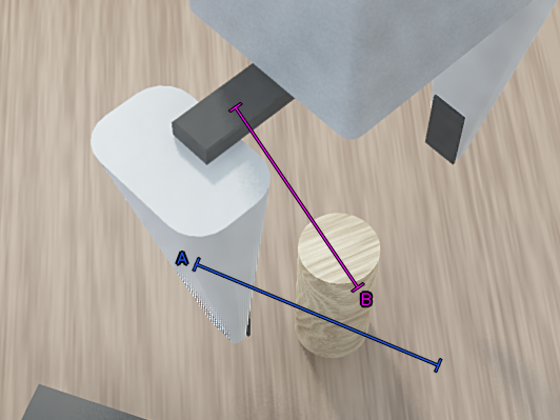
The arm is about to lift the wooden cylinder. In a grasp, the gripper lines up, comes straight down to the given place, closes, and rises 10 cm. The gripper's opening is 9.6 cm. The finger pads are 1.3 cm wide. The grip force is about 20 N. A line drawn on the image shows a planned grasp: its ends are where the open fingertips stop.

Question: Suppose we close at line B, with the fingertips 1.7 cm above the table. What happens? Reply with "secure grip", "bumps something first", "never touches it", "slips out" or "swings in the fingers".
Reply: bumps something first
